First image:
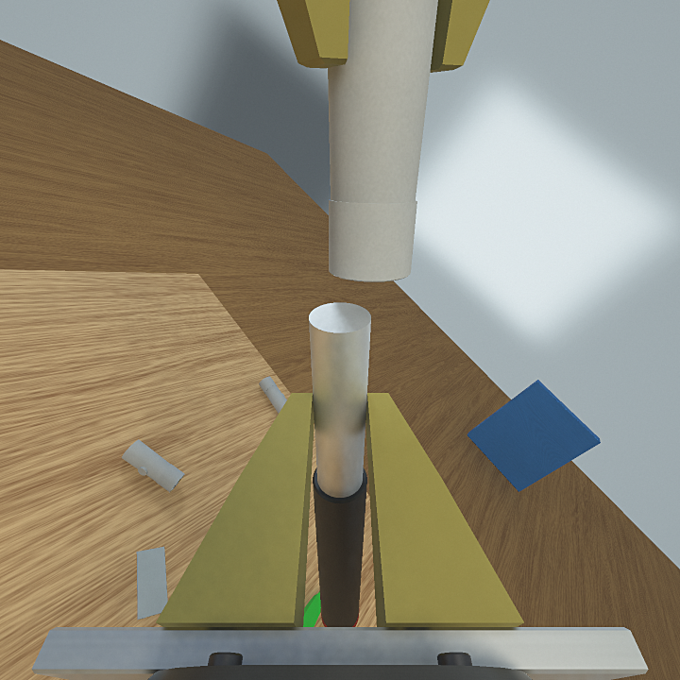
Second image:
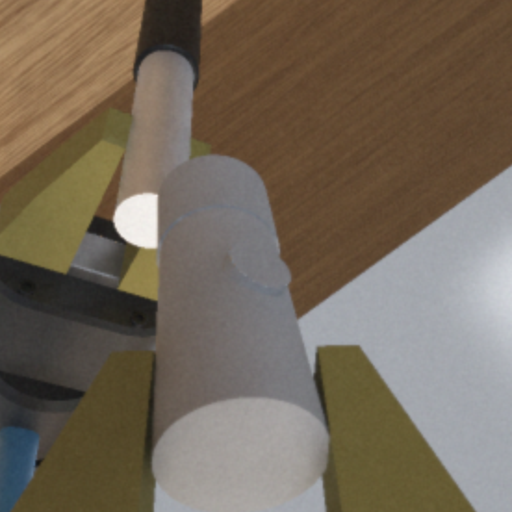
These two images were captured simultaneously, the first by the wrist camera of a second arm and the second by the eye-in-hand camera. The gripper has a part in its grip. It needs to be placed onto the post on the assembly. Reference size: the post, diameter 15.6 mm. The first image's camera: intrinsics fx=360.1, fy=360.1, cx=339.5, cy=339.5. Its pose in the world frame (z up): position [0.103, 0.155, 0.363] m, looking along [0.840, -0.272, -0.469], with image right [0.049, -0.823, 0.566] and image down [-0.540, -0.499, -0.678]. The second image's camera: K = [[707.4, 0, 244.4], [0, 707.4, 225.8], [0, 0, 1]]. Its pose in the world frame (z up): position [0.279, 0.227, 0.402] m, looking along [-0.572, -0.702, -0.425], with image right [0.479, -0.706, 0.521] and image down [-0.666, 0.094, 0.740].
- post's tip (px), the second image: (150, 221)

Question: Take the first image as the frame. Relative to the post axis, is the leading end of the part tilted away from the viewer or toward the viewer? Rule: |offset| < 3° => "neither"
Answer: toward

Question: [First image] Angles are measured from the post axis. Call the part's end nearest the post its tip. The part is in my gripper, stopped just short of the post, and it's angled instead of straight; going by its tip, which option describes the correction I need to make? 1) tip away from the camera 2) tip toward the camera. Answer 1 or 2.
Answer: 1
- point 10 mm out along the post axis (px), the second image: (146, 253)
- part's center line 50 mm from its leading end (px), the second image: (234, 388)
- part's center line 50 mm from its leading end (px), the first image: (379, 44)
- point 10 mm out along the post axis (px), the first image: (340, 279)
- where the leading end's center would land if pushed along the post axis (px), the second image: (212, 184)
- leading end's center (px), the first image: (369, 271)

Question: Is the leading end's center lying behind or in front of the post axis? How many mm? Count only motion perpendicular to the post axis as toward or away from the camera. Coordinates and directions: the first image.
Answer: behind, 15.3 mm

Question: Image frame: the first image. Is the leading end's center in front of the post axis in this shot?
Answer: no
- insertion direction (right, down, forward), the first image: [0.00, 0.84, 0.54]
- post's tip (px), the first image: (340, 316)
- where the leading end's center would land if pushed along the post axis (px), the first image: (368, 291)
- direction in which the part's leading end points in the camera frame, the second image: [-0.10, -0.56, 0.82]
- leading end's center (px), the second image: (212, 203)
